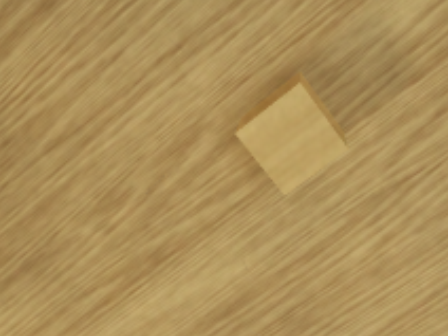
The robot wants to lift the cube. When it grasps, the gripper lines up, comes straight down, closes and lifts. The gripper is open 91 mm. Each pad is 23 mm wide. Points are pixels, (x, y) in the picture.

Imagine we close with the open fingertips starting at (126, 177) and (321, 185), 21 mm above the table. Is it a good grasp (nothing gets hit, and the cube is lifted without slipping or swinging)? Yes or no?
No
